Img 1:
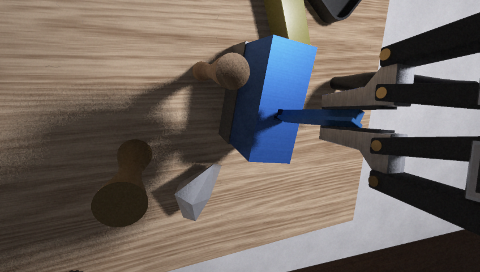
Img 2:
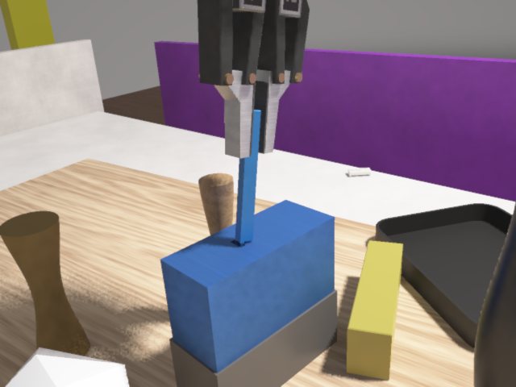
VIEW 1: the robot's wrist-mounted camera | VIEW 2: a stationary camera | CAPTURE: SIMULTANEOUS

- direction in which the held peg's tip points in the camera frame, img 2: [-0.06, 0.95, 0.30]
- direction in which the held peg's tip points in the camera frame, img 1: [-0.35, -0.10, 0.93]
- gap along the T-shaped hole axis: 0.14 cm
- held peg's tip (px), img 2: (244, 240)
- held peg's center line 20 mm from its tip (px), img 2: (246, 205)
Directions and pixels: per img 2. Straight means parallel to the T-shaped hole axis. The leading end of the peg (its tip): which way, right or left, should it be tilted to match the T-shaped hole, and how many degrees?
Right, 7°
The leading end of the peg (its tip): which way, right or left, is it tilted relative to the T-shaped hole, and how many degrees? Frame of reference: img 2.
Left, 7°
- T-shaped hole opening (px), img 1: (279, 114)
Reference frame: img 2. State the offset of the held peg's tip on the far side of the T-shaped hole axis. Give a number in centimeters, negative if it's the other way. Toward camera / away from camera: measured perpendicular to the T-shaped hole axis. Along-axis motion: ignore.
-0.15
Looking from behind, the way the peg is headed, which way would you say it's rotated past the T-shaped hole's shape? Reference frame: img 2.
Clockwise.
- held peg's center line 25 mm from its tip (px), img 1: (302, 116)
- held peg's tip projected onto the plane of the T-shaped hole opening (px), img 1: (282, 115)
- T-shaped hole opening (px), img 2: (241, 241)
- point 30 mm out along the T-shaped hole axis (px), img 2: (237, 190)
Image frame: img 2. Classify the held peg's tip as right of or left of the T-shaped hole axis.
right
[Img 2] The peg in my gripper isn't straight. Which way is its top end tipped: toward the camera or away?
Away from the camera.
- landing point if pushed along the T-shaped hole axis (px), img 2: (244, 242)
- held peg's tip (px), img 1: (283, 115)
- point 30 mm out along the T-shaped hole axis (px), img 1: (302, 123)
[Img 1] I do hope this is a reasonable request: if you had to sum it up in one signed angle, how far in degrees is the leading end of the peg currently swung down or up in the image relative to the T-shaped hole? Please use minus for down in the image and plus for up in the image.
-9°
